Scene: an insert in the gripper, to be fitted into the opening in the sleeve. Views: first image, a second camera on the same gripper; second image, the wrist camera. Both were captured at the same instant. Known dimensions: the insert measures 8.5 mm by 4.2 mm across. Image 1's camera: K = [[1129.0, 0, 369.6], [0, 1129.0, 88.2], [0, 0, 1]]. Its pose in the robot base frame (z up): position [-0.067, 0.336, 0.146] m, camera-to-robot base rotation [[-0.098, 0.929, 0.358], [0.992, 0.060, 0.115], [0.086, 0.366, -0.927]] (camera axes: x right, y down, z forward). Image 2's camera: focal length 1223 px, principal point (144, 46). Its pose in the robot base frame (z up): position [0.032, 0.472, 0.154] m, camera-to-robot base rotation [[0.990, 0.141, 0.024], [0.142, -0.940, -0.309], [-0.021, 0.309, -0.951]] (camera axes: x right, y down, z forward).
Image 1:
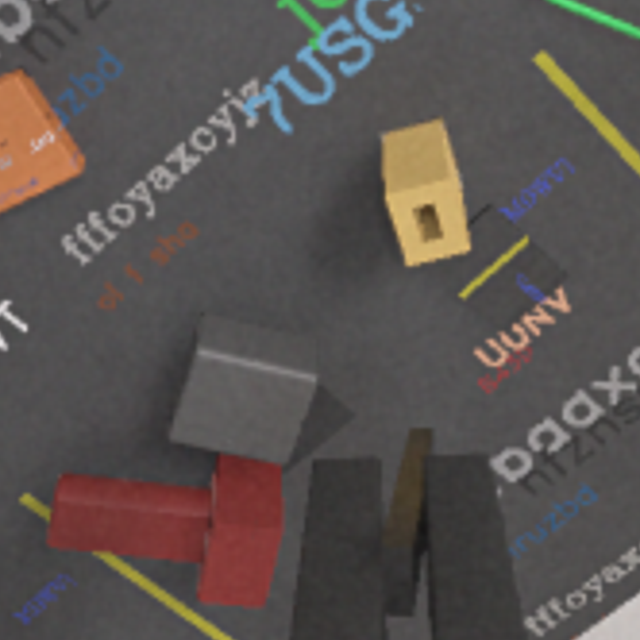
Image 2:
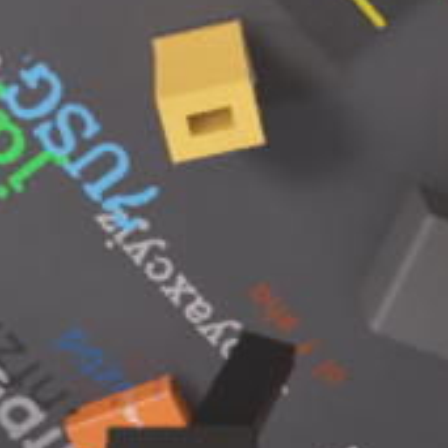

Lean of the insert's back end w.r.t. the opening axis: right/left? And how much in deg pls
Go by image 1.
4° left

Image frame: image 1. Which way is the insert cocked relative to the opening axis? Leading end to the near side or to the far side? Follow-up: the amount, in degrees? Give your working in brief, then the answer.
If it were straight, the insert would be seen about 41° from end-on
It's seen about 16° from end-on
Its back end leans 41 - 16 = 25° to the near side, so its leading end points to the far side
=> 25° to the far side

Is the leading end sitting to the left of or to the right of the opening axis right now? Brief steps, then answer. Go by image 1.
Leading end at (422, 453), opening at (428, 223)
Gap along the axis ≈ 70.0 mm
Pushed straight in, it lands at (409, 245)
Its miss has a component of 20.5 px left
Scale that way ≈ 4.34 px/mm
Offset = 20.5 / 4.34 = 4.7 mm
=> left

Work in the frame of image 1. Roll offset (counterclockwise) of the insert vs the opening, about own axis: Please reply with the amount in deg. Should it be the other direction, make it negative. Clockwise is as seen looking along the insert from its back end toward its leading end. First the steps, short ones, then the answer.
Across its leading end, its midline runs from (410, 452) to (434, 453)
Matched to the opening, that would run from (410, 455) to (433, 450)
So it's rolled about 14° clockwise
=> -14

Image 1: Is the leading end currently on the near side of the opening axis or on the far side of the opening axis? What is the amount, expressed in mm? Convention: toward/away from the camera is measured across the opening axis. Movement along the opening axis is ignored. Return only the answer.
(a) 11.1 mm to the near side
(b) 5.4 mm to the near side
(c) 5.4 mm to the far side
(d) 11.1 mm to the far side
c

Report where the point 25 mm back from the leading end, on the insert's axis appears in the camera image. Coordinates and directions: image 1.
(413, 499)

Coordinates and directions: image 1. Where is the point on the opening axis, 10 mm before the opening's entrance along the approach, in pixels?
(430, 245)

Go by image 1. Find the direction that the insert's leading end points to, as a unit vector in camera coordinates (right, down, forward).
[0.10, 0.04, 0.99]

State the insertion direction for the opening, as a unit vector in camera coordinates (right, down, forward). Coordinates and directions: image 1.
[0.00, -0.39, 0.92]

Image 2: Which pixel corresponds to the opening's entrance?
(210, 121)

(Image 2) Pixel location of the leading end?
(269, 347)

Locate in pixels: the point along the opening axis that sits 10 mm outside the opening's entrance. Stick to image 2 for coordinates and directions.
(213, 144)

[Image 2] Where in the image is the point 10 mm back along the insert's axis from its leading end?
(246, 389)

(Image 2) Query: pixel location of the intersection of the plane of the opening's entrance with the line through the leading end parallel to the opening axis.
(237, 140)
